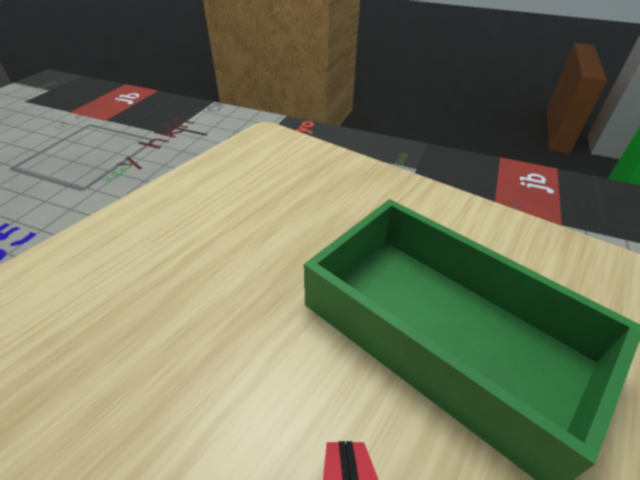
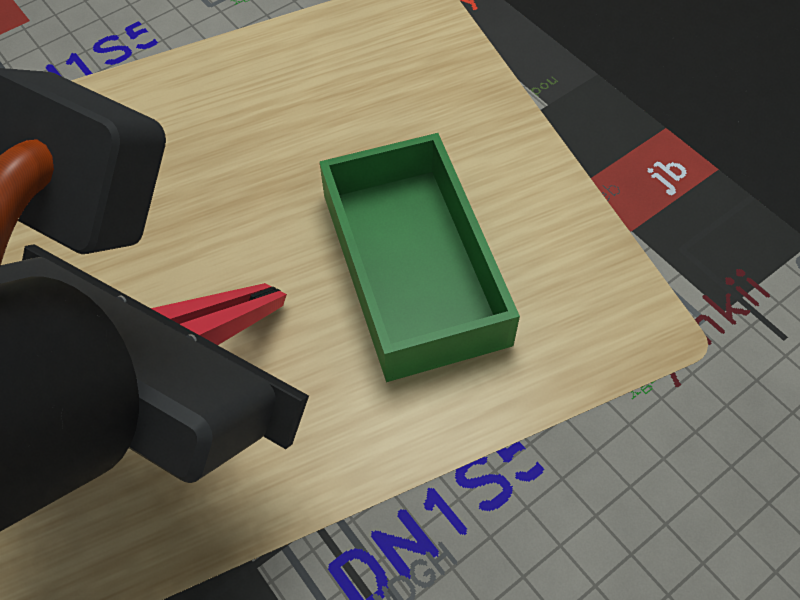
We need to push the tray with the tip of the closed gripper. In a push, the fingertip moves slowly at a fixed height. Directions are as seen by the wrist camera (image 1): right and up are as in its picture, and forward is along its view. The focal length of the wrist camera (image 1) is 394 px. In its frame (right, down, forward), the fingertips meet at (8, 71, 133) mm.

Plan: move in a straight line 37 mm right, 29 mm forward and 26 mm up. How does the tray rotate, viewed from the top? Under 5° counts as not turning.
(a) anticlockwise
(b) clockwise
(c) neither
c
